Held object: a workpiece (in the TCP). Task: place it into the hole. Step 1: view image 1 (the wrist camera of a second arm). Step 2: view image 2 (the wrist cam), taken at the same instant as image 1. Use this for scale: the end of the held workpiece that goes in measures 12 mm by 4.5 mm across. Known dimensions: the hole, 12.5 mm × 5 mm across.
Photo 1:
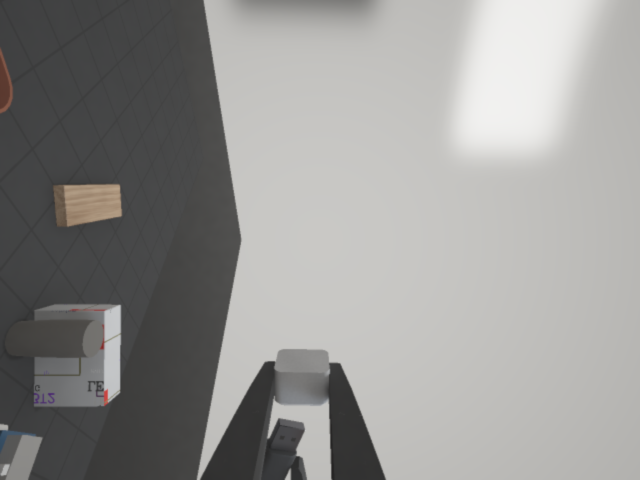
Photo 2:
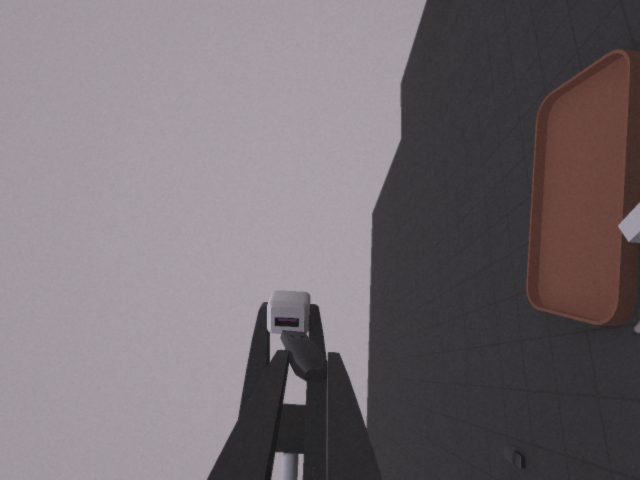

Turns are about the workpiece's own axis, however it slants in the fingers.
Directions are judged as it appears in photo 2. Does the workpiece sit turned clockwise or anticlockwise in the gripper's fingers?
Clockwise
